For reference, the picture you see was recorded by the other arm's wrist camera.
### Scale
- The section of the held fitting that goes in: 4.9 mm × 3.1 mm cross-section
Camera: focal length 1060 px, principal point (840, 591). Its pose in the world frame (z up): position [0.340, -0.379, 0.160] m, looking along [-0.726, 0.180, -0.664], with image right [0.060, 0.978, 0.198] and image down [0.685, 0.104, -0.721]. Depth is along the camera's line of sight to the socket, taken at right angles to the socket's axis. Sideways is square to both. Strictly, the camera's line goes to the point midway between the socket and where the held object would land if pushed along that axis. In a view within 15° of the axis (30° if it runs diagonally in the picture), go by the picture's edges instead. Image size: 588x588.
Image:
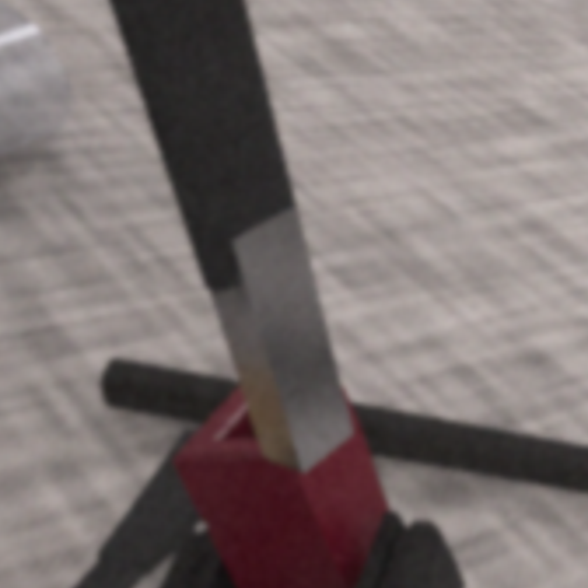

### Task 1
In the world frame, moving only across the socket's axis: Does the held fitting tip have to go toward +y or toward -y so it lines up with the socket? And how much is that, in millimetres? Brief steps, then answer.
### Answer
Move to the right ≈ -2.2 mm, along [-0.48, 0.86, 0.17]
Move away from the viewer ≈ 9.1 mm, along [-0.87, -0.45, -0.17]
y: -2.2 × 0.86 + 9.1 × -0.45 = -6.0 mm
=> 6.0 mm -y

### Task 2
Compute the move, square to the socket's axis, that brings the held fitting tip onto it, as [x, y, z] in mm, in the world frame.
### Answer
[-6.9, -6.0, -2.0]

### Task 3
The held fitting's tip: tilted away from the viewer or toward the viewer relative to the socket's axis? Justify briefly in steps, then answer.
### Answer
If it were straight, the held fitting would be seen about 63° from end-on
It's seen about 52° from end-on
Its back end leans 63 - 52 = 11° toward the viewer, so its tip points away from the viewer
=> Away

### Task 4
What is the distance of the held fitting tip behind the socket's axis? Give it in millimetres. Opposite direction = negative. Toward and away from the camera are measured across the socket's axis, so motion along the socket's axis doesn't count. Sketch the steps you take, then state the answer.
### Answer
Tip at (310, 446), socket at (260, 417)
Gap along the axis ≈ 1.3 mm
Pushed straight in, it lands at (316, 461)
Its miss has a component of 59.1 px toward the viewer
Scale that way ≈ 6.53 px/mm
Offset = 59.1 / 6.53 = 9.1 mm
=> -9.1

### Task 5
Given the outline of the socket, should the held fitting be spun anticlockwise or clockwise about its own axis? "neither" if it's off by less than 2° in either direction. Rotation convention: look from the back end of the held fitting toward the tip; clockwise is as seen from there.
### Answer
Anticlockwise

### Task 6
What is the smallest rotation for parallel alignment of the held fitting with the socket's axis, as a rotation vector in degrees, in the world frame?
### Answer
[10, -8, -1]

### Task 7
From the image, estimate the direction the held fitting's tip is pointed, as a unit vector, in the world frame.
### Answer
[-0.07, 0.07, -1.00]

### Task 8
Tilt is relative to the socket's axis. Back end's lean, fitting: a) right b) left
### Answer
a

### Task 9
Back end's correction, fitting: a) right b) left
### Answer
b
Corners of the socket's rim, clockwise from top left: (252, 398), (301, 397), (269, 436), (217, 438)
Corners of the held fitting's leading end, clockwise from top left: (264, 458), (316, 419), (353, 433), (303, 474)
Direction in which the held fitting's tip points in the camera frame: [-0.14, 0.68, 0.72]
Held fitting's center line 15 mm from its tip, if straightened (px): (218, 226)
